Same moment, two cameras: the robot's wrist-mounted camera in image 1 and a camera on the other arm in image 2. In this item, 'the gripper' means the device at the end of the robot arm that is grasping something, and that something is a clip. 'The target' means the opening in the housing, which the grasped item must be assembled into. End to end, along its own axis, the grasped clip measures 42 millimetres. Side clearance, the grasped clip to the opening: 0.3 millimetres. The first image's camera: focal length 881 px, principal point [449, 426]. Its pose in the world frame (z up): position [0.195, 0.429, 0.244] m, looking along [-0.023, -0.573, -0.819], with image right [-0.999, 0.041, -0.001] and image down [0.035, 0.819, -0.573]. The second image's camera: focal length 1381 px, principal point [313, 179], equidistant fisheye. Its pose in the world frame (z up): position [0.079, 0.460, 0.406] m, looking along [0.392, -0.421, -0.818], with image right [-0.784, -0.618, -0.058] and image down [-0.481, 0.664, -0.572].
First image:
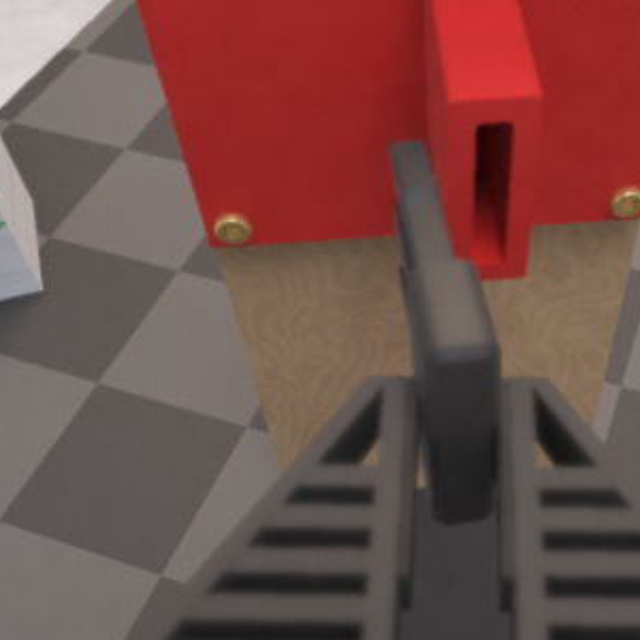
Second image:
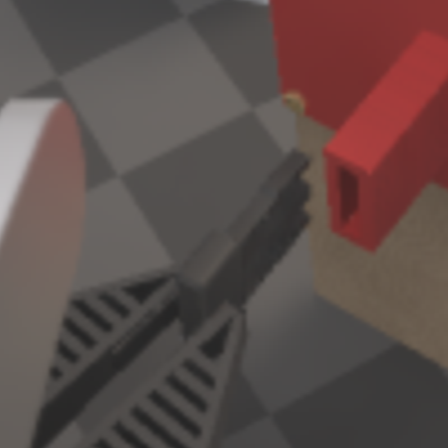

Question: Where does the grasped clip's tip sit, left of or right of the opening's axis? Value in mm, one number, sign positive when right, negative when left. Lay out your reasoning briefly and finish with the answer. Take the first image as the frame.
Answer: Leading end at [410, 214], opening at [491, 199]
Gap along the axis ≈ 1.5 mm
Pushed straight in, it lands at [409, 206]
Its miss has a component of 81.6 px left
Scale that way ≈ 7.33 px/mm
Offset = 81.6 / 7.33 = 11.1 mm
Final answer: -11.1
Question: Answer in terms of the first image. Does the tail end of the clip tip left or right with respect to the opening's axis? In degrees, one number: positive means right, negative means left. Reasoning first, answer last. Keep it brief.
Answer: Leading end at [410, 214]
30 mm back along its center line: [446, 367]
If it were straight, that would be at [429, 389]
The difference has a component of 20.5 px right
At about 8.73 px/mm, that's 20.5 / 8.73 = 2.3 mm
Its tail end leans asin(2.3 / 30) = 4° that way, so its leading end points left
Final answer: 4
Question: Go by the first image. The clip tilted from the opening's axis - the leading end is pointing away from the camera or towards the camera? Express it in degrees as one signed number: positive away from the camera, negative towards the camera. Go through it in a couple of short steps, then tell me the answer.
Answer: Leading end at [410, 214]
30 mm back along its center line: [446, 367]
If it were straight, that would be at [429, 389]
The difference has a component of 17.3 px towards the camera
At about 5.39 px/mm, that's 17.3 / 5.39 = 3.2 mm
Its tail end leans asin(3.2 / 30) = 6° that way, so its leading end points away from the camera
Final answer: 6
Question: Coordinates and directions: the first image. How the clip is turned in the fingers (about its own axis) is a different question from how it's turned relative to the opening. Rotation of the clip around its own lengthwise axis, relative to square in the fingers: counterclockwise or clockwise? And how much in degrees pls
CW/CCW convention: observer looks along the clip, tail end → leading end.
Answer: counterclockwise, 1°
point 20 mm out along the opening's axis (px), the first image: [511, 307]
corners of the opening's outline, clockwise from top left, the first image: [475, 123], [514, 121], [504, 263], [471, 265]
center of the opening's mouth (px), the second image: [349, 203]
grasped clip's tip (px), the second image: [302, 185]
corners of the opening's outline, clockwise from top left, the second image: [337, 164], [357, 175], [361, 239], [342, 229]
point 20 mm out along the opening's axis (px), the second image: [295, 270]
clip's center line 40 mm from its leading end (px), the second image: [197, 315]
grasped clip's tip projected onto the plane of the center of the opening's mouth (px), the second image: [306, 180]
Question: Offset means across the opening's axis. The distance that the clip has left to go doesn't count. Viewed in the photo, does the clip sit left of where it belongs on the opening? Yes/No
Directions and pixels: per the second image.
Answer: Yes
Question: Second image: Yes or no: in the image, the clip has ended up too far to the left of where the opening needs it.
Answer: Yes
